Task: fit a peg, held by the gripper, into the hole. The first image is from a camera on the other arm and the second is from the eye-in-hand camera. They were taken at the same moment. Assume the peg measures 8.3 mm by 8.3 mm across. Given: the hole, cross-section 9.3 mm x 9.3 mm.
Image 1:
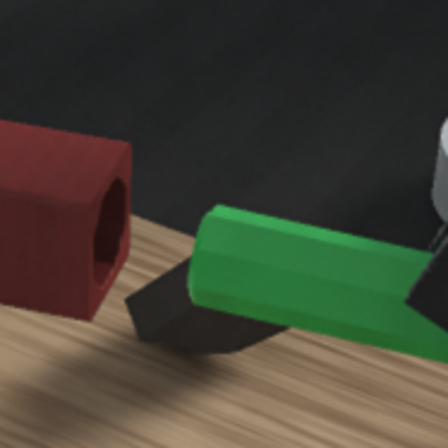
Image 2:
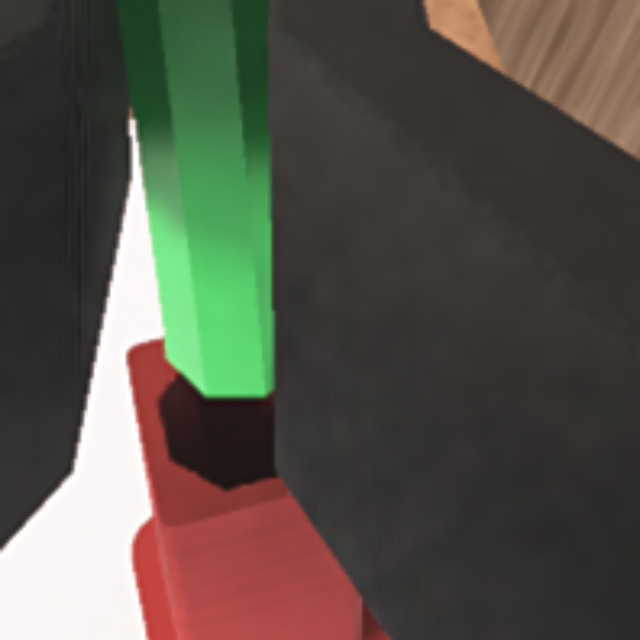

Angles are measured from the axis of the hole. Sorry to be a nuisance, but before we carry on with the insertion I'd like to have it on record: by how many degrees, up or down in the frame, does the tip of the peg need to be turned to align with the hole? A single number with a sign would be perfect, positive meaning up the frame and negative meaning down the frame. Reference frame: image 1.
-2.3°

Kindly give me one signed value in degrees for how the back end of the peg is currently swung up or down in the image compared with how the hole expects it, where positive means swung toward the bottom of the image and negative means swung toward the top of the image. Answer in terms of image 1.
+2.3°

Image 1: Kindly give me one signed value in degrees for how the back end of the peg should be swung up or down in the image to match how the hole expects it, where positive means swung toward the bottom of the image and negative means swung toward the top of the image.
-2.3°
